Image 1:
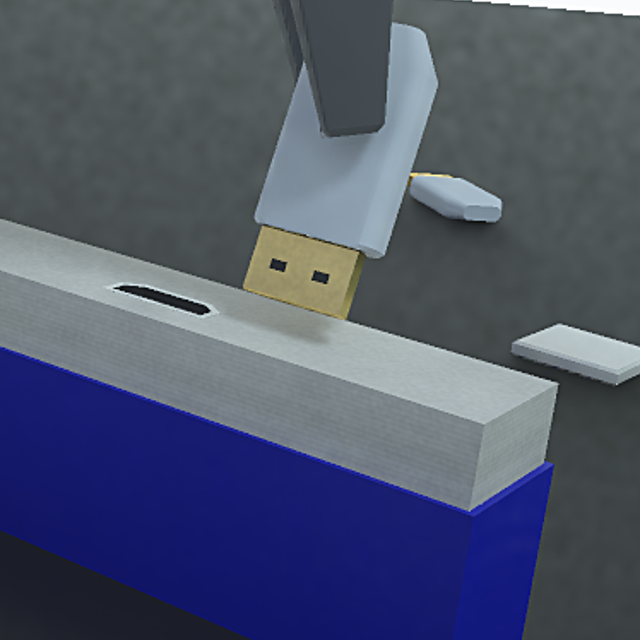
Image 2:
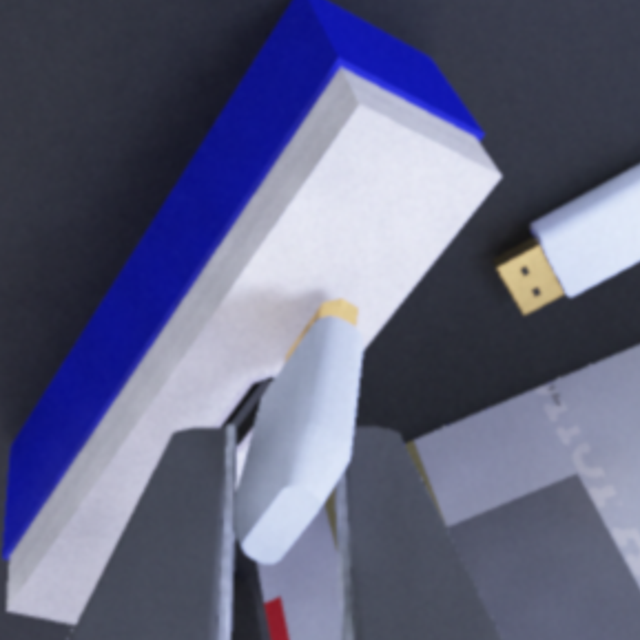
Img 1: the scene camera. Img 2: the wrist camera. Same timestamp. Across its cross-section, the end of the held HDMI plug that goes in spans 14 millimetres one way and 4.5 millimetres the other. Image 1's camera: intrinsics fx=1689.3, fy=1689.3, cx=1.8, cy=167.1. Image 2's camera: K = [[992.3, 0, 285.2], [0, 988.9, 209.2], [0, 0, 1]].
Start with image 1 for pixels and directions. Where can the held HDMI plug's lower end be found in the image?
(295, 305)
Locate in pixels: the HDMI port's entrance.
(165, 299)
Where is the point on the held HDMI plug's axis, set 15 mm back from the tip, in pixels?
(330, 196)
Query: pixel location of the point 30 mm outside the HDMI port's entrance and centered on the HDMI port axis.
(193, 84)
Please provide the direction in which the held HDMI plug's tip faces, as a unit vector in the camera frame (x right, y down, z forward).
[-0.32, 0.95, -0.08]
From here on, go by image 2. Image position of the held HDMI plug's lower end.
(318, 335)
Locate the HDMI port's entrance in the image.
(249, 410)
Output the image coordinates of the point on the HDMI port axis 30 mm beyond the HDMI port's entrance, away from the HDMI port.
(284, 581)
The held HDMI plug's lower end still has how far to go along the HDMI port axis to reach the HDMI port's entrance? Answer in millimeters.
4.1 mm
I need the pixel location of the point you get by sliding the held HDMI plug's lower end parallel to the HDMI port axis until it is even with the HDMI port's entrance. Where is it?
(312, 316)
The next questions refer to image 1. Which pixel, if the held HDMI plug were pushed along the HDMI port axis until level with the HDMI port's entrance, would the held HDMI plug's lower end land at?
(291, 335)
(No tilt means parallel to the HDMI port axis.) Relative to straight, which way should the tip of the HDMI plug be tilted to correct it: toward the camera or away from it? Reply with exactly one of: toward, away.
away
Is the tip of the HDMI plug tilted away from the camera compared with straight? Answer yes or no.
no
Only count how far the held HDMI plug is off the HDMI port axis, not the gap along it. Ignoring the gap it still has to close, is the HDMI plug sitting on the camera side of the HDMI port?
Yes
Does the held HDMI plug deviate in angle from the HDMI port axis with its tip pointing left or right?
Left
